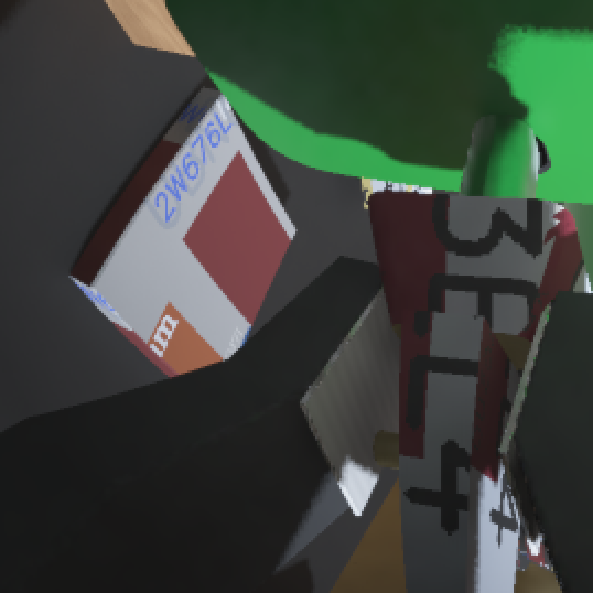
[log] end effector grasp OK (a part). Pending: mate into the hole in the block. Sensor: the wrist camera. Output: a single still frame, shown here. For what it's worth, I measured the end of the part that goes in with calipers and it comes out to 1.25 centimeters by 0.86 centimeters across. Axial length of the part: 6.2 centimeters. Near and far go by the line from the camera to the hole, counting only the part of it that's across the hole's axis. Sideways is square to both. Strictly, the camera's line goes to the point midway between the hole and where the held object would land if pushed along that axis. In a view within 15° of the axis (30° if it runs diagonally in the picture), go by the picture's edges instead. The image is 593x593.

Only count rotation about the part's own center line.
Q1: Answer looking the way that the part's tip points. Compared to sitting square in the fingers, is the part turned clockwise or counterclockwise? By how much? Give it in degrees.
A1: 0°
